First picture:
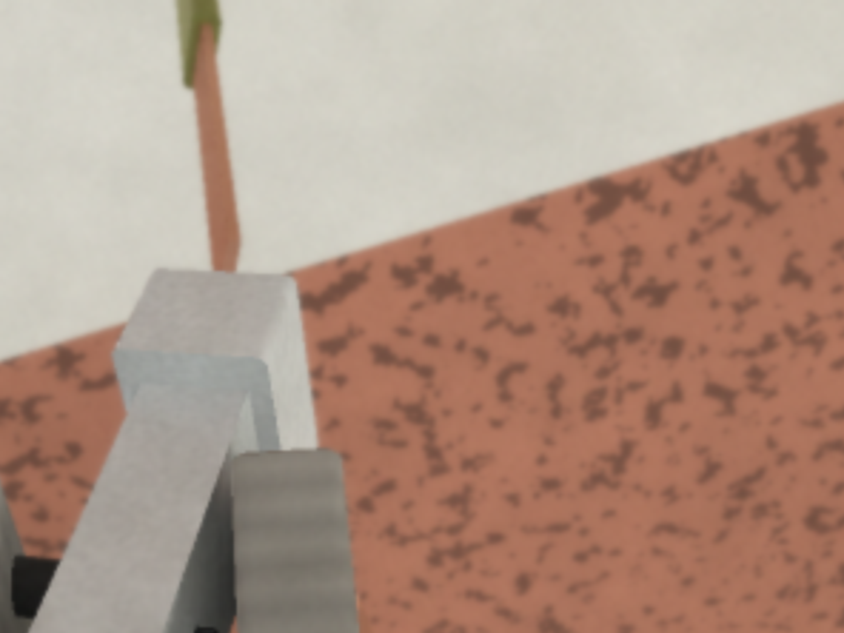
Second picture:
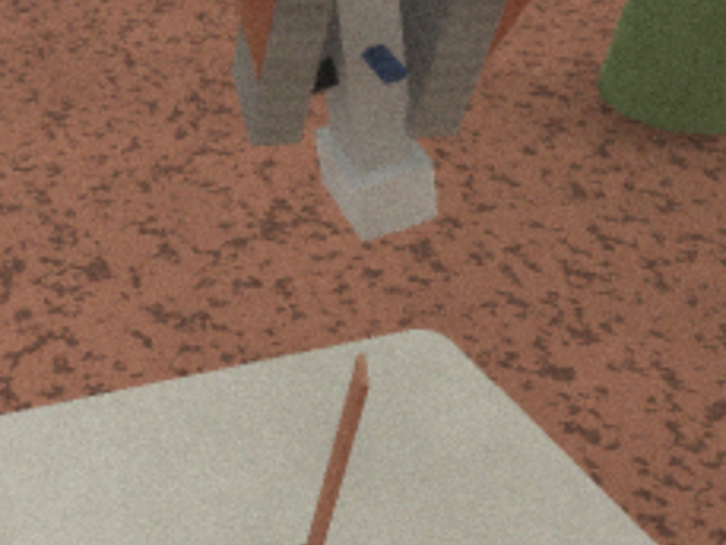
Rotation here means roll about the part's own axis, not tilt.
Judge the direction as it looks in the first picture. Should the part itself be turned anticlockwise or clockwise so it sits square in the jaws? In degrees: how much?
clockwise, 6°
